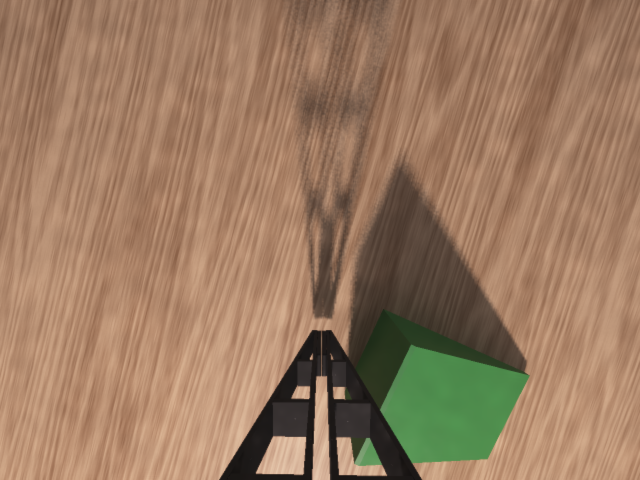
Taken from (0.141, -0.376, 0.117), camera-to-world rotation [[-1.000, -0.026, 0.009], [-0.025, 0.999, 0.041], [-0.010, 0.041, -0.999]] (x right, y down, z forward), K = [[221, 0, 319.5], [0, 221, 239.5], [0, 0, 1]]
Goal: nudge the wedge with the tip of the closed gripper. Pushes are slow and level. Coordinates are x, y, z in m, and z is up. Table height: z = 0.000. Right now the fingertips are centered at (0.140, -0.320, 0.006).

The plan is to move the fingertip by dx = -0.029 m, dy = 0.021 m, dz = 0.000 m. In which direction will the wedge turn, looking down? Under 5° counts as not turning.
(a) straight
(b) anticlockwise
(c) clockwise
b

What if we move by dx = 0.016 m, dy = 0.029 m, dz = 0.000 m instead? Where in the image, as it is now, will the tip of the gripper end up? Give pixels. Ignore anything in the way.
(290, 393)

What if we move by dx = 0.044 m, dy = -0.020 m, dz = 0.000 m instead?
(237, 298)
